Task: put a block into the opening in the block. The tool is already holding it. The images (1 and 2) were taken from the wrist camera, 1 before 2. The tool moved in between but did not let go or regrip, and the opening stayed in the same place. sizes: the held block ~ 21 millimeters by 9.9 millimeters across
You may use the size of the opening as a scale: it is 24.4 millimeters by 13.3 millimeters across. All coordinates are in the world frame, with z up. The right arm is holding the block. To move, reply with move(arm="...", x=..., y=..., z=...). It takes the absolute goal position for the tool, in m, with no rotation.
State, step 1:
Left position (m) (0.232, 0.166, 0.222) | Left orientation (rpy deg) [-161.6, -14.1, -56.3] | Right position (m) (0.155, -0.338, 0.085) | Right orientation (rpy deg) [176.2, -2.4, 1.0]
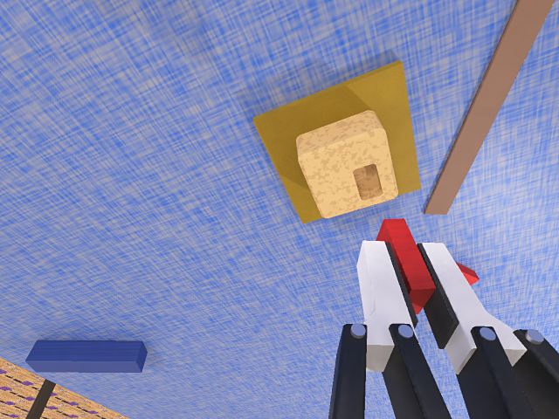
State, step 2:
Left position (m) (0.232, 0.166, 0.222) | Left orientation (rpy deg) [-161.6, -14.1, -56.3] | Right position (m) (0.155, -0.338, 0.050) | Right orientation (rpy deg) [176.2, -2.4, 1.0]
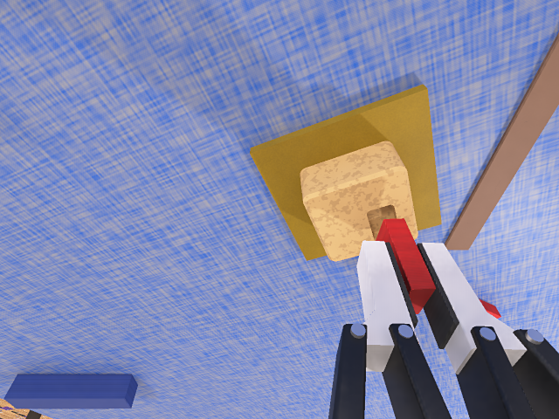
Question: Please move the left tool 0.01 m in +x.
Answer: move(arm="left", x=0.242, y=0.166, z=0.222)

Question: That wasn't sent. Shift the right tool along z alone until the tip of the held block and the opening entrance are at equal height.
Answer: move(arm="right", x=0.155, y=-0.338, z=0.042)

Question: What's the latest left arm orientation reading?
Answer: [-161.6, -14.1, -56.3]
